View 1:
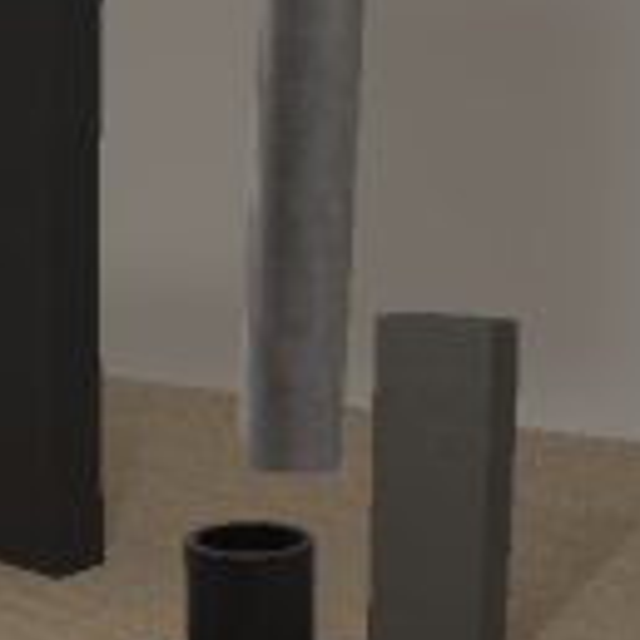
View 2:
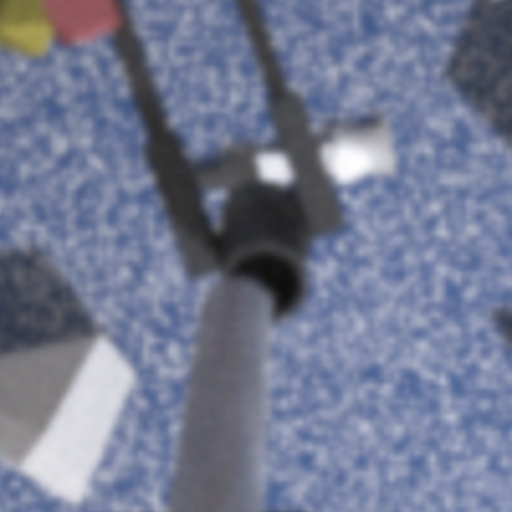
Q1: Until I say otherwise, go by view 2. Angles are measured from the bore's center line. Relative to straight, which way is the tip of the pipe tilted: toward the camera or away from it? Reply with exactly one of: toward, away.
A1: toward
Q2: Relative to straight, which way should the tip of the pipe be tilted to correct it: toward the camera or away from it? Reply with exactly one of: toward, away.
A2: away
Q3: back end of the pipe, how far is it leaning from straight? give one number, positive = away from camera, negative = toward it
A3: +2°
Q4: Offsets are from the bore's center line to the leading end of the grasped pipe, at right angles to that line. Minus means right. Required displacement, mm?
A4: -5.8 mm
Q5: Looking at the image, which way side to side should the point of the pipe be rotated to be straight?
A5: Left
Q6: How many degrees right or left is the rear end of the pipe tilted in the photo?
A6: 2° left.
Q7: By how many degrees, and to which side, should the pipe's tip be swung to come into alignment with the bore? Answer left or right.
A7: 2 degrees, left
